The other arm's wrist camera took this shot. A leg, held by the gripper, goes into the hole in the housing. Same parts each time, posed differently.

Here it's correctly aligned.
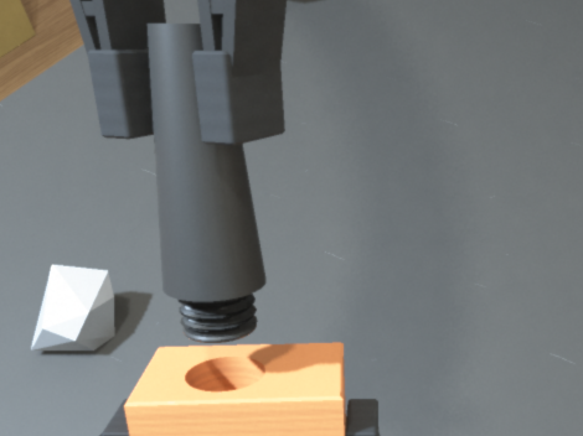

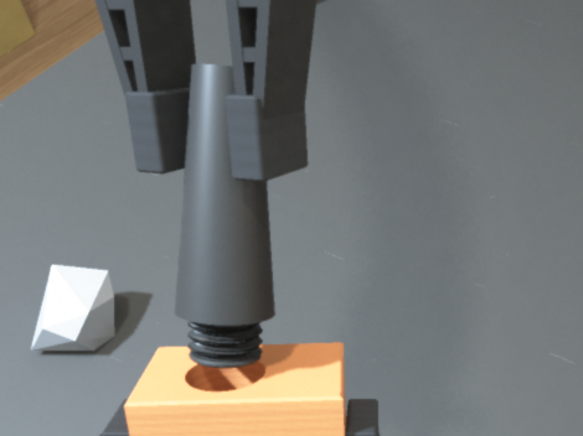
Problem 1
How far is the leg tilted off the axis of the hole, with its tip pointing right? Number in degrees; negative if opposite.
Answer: -6
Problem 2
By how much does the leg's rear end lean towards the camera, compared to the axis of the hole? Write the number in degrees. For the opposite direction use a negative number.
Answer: -6
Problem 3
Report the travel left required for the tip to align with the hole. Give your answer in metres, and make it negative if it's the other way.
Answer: 0.0004
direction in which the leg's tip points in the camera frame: [-0.08, 0.95, 0.30]

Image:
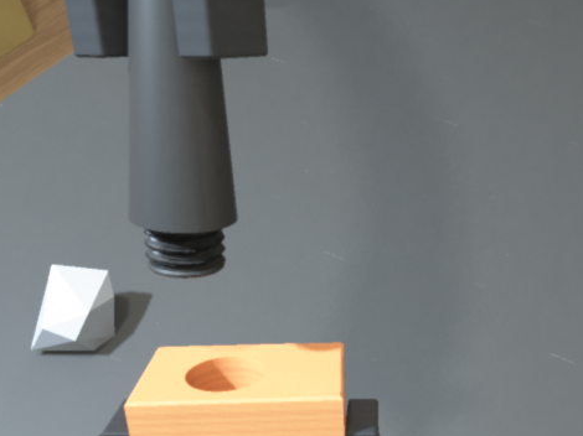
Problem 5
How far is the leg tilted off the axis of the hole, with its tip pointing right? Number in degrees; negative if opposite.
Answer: -4
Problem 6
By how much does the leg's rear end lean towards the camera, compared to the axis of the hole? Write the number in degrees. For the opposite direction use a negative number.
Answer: 3
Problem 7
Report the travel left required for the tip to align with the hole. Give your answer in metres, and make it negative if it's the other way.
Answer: -0.0052
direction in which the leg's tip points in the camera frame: [-0.08, 0.89, 0.45]

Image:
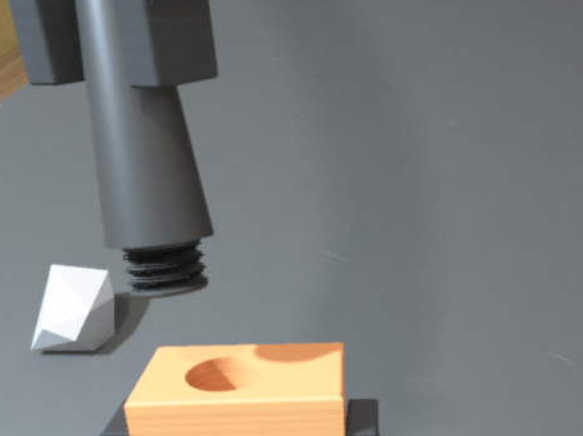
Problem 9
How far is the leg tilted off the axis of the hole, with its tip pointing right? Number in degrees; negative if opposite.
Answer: 3
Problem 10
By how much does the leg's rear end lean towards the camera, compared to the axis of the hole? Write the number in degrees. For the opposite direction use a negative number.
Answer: -10
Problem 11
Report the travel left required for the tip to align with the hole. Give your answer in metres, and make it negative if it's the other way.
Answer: -0.0090
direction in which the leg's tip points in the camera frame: [0.09, 0.95, 0.28]

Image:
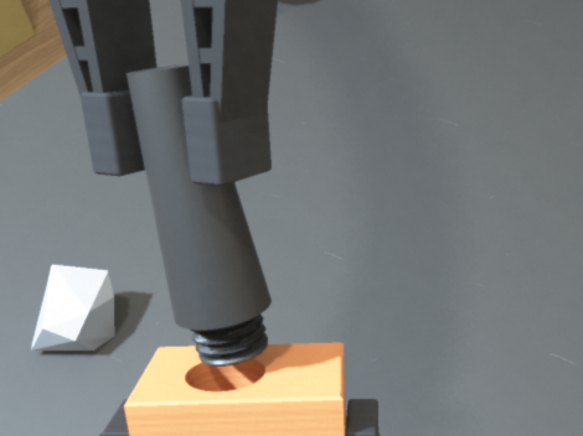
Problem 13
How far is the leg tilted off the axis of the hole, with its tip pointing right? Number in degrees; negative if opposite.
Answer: 7
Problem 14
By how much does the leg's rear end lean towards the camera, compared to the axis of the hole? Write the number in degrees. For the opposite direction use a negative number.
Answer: 0
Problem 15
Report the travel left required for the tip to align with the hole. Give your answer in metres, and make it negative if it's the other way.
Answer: 0.0023
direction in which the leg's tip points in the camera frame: [0.12, 0.88, 0.45]
